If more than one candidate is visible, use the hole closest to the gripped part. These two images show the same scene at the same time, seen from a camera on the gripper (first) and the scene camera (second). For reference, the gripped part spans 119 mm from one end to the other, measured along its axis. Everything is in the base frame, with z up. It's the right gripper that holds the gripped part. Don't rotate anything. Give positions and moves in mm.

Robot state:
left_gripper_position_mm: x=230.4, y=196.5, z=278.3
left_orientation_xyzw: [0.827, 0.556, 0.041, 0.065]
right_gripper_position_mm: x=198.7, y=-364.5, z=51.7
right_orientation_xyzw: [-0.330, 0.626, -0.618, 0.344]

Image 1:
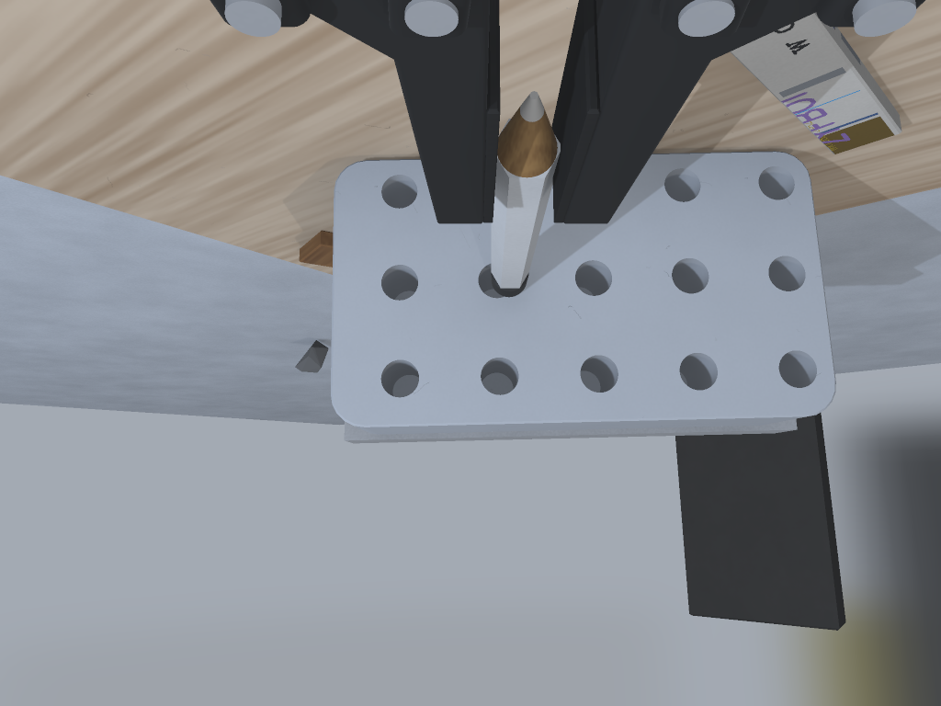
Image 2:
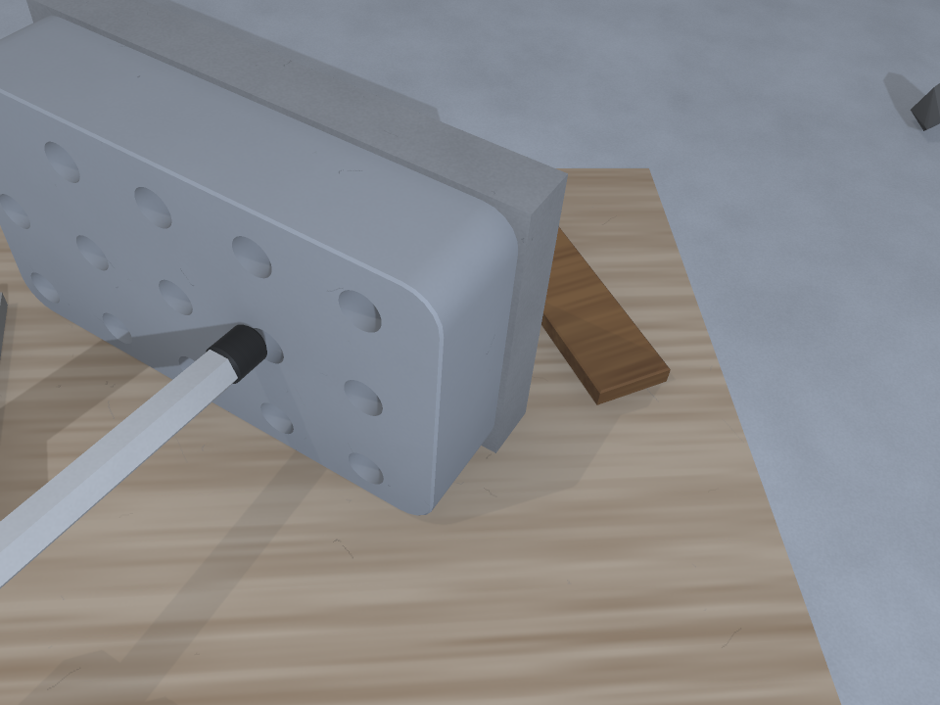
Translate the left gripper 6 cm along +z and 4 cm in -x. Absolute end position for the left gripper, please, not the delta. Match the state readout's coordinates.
x=190.4, y=196.5, z=338.3
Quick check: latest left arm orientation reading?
[0.827, 0.556, 0.041, 0.065]
